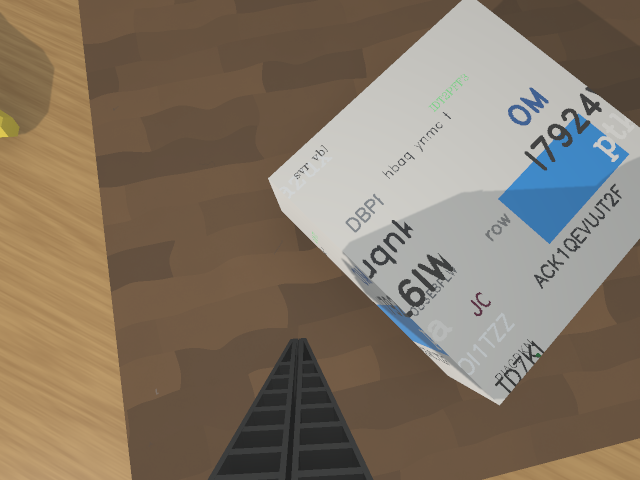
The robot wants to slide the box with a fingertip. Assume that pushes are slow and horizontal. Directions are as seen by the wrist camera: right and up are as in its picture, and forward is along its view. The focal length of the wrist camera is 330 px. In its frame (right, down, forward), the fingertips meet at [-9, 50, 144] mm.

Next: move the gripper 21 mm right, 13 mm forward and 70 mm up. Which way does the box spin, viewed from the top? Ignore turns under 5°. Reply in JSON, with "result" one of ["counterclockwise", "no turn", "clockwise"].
{"result": "clockwise"}

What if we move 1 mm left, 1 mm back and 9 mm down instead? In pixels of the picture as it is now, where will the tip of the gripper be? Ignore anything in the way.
[298, 376]

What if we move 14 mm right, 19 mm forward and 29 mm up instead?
[330, 282]
